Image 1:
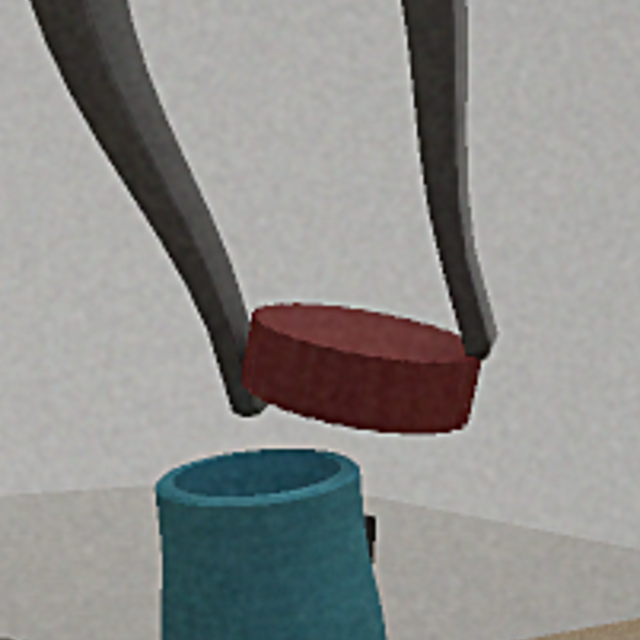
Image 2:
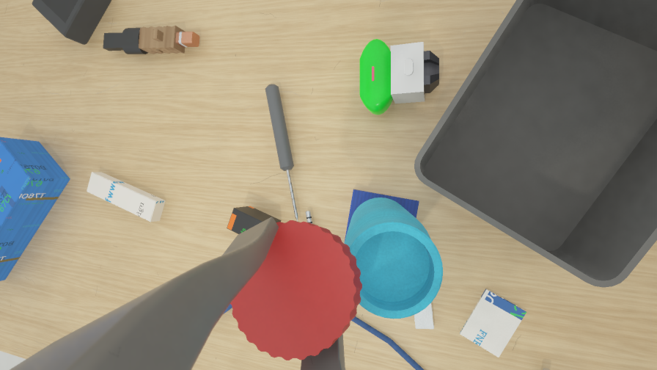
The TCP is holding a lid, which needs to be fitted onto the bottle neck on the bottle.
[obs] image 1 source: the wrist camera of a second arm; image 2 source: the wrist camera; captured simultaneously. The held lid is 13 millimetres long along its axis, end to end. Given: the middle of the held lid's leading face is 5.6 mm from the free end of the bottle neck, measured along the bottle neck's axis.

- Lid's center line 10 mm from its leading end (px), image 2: [292, 286]
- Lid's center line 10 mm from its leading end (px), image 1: [363, 346]
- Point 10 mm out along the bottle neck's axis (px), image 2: [395, 279]
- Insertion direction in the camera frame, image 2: [0.10, -0.03, 0.99]
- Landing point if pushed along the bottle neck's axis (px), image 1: [355, 429]
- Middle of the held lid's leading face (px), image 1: [353, 399]
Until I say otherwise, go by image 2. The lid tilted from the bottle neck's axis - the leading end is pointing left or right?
Right
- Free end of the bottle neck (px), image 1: [256, 473]
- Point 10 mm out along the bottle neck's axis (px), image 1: [250, 415]
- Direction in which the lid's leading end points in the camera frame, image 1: [-0.14, 0.94, 0.30]
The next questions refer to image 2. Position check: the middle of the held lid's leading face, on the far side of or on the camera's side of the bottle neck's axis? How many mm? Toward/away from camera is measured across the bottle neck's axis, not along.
Far side, 9 mm
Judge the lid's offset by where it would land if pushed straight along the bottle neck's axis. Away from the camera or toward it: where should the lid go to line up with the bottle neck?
Toward it
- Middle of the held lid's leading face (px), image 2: [302, 284]
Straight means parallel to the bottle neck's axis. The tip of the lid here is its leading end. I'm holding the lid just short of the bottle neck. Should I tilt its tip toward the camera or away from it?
Toward the camera.
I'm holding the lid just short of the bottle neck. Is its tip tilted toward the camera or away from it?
Away from the camera.
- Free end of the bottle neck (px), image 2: [393, 271]
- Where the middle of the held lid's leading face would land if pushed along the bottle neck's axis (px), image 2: [305, 279]
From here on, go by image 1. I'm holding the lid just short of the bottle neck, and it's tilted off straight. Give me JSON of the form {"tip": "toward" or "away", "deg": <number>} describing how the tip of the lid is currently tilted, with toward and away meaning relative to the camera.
{"tip": "away", "deg": 2.7}
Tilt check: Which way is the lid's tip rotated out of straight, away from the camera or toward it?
The tip is rotated 2.7° away from the camera.
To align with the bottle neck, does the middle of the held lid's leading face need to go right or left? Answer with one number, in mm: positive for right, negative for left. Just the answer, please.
-18
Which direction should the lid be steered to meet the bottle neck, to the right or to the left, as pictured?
It should be steered to the left.
